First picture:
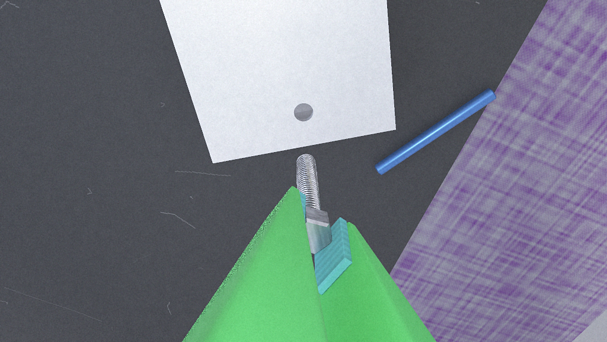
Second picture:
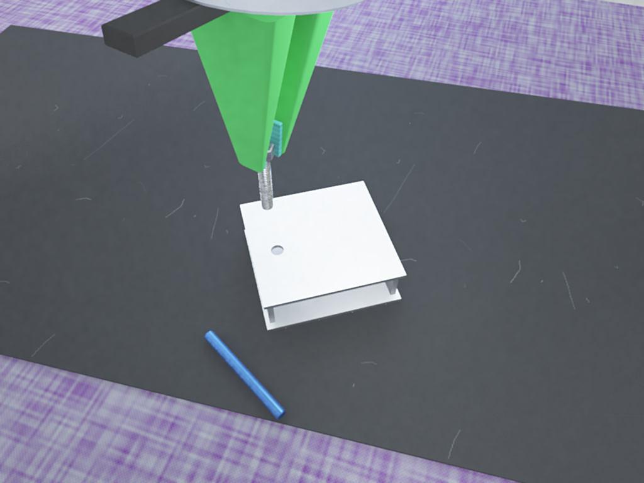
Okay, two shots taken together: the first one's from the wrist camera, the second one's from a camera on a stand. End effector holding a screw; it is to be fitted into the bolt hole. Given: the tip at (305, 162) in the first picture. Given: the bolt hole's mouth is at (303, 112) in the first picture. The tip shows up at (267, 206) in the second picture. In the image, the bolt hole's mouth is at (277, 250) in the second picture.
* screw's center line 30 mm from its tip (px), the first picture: (309, 219)
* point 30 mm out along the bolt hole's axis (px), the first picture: (309, 150)
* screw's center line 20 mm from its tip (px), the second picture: (264, 175)
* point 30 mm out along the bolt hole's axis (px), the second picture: (273, 212)
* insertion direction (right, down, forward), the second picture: [0.00, 0.63, 0.77]
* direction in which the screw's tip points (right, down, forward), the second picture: [-0.02, 0.66, 0.75]
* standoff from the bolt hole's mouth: 33.3 mm
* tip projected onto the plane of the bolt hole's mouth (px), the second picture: (272, 248)
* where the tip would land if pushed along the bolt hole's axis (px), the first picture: (300, 118)
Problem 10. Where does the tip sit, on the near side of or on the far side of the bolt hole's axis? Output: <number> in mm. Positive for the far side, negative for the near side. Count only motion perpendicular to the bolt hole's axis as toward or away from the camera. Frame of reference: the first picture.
+2.3
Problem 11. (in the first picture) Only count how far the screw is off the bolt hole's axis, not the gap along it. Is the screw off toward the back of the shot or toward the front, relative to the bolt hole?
Toward the back
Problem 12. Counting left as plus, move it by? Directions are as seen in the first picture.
-1.6 mm
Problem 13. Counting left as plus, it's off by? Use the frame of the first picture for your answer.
1.6 mm
